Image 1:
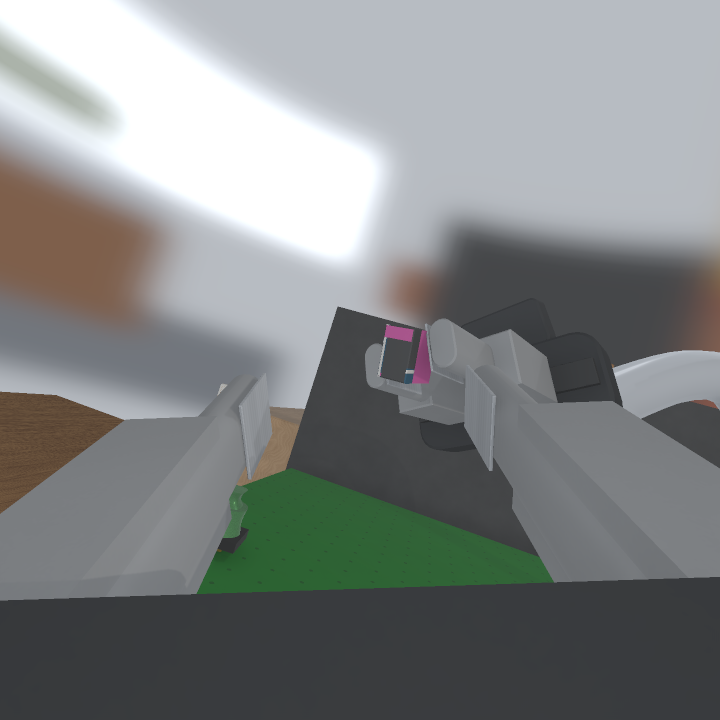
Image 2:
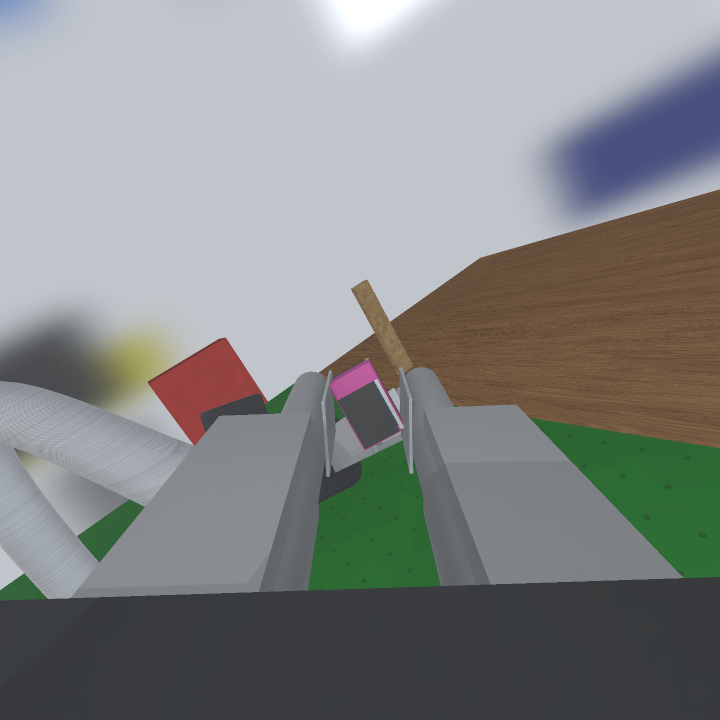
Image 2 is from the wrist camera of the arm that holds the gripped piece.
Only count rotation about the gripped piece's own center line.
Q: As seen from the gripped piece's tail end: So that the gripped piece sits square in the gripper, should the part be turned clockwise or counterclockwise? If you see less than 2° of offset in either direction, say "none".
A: Clockwise
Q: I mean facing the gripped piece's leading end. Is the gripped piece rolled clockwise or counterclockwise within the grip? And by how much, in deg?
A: Clockwise, 27°
